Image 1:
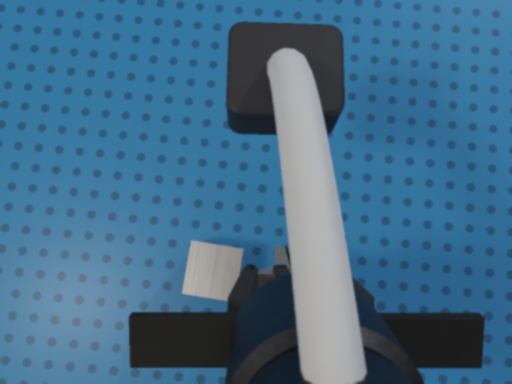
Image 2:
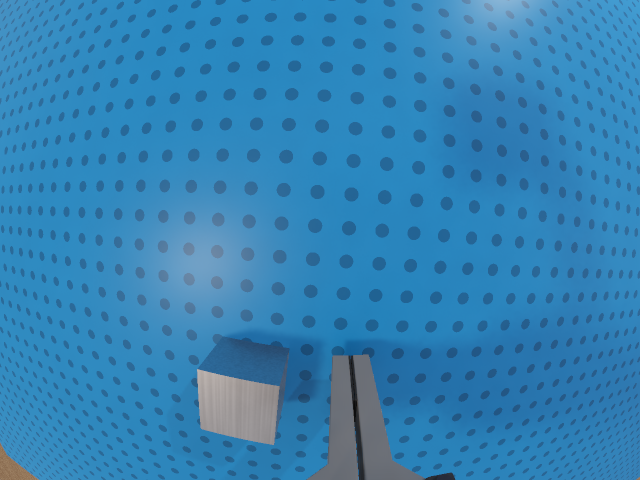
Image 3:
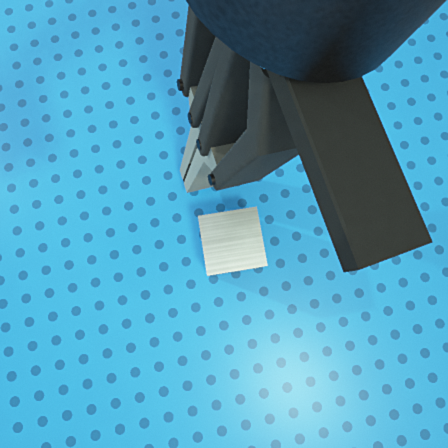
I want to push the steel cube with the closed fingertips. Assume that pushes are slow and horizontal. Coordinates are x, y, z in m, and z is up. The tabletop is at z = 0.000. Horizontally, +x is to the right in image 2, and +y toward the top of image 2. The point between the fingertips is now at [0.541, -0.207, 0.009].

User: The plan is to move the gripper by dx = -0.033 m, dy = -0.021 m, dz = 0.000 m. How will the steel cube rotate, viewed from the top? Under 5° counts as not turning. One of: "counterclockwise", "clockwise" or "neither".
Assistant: clockwise

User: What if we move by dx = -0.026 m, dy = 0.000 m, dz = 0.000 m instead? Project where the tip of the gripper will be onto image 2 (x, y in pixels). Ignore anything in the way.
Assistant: [286, 369]

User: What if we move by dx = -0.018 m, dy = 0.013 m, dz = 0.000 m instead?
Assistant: [304, 341]

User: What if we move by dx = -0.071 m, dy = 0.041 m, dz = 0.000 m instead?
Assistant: [172, 268]

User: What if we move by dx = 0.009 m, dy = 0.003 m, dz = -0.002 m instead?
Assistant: [372, 361]
